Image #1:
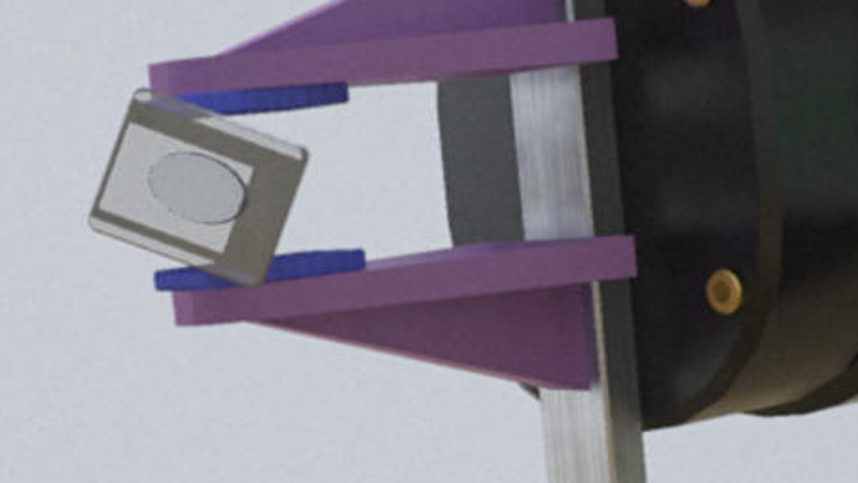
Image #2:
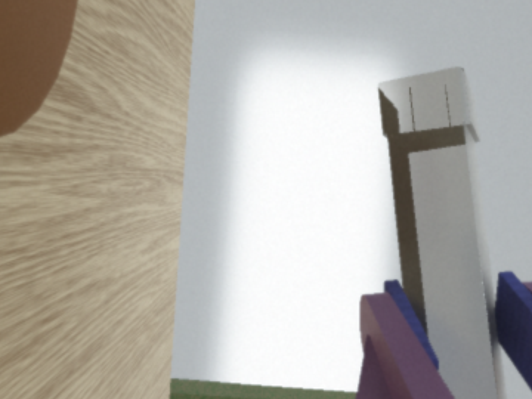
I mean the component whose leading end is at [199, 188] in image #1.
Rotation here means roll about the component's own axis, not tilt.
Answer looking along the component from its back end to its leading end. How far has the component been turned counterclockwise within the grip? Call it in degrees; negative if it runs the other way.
+26
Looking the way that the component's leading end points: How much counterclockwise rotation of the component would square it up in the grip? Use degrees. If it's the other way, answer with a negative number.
-26
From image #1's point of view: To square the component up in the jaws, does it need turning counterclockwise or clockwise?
Counterclockwise
